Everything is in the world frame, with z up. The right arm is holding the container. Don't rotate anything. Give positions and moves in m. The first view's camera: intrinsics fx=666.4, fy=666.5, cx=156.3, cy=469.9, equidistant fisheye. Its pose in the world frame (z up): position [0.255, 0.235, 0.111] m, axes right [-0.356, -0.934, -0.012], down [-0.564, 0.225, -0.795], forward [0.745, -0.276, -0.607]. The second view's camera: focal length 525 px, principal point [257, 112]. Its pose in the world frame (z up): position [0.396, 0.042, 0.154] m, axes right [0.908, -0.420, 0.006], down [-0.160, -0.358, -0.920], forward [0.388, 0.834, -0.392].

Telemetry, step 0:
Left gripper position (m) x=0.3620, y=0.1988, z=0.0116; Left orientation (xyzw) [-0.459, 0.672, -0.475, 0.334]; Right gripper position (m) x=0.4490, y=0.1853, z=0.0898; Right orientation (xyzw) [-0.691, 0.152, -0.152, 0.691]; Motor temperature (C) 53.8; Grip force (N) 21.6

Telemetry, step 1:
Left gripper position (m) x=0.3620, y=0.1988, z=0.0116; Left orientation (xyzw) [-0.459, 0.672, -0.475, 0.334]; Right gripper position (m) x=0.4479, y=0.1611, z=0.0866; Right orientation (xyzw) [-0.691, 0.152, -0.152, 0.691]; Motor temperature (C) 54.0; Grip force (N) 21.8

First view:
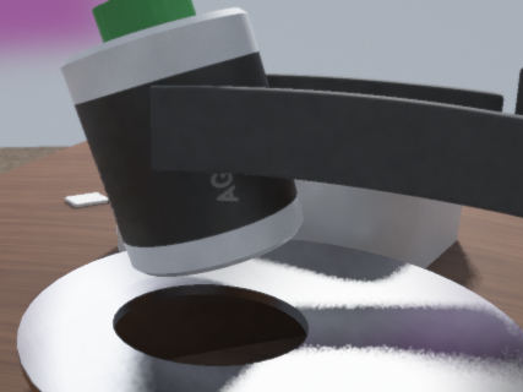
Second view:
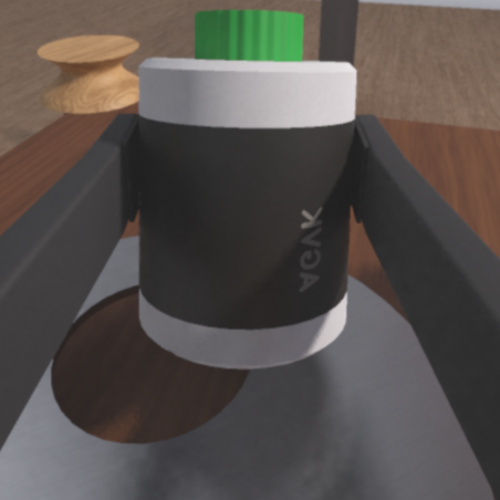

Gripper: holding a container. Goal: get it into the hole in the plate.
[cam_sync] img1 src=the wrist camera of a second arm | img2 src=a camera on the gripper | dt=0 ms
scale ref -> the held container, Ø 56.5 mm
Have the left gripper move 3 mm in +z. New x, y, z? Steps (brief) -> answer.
Now at x=0.3620, y=0.1988, z=0.0116
Move by x=0.0000, y=0.0000, z=0.0030
x: 0.3620 + 0.0000 = 0.3620
y: 0.1988 + 0.0000 = 0.1988
z: 0.0116 + 0.0030 = 0.0146
Final answer: x=0.3620, y=0.1988, z=0.0146
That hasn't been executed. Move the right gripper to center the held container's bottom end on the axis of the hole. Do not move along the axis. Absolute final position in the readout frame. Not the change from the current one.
x=0.4252, y=0.1738, z=0.0866
